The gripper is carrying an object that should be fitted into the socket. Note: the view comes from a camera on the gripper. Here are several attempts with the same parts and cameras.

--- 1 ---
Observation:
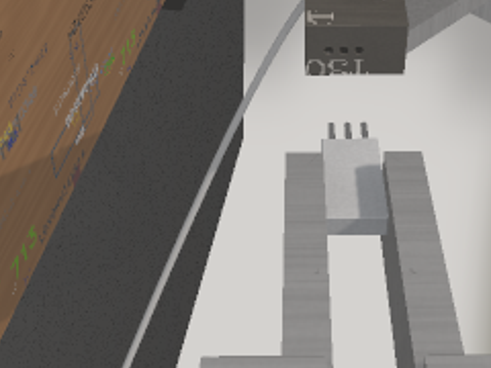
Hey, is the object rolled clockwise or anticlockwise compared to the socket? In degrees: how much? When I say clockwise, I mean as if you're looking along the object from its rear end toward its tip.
0°
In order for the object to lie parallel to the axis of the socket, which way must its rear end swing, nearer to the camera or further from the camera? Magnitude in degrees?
Further, 7°
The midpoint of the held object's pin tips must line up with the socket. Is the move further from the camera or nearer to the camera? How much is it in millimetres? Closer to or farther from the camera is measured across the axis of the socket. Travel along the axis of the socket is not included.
Nearer, 3.7 mm

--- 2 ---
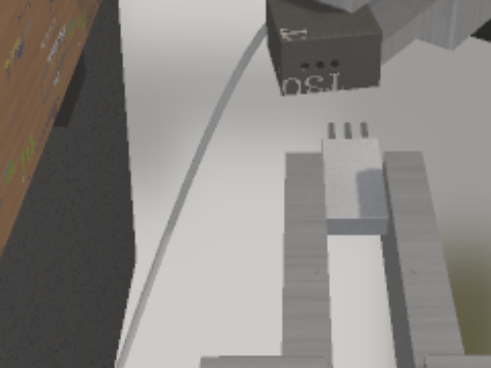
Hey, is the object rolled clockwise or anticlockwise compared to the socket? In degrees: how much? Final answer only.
0°
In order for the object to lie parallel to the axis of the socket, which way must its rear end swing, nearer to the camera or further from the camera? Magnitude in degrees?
Further, 3°
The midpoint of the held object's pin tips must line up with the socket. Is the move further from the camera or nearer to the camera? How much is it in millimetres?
Nearer, 5.1 mm

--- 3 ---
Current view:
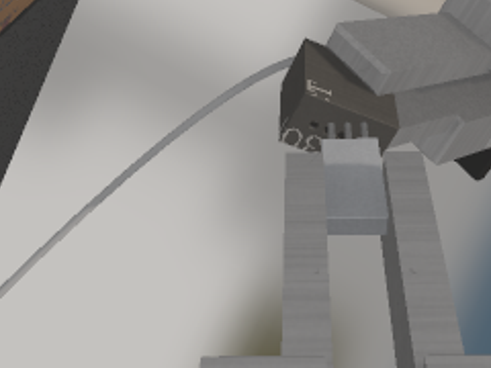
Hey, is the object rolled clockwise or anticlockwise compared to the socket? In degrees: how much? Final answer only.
Anticlockwise, 25°
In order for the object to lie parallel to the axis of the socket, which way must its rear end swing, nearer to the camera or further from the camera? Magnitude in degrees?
0°
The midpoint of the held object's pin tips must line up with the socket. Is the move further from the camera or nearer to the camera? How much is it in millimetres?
Further, 6.3 mm
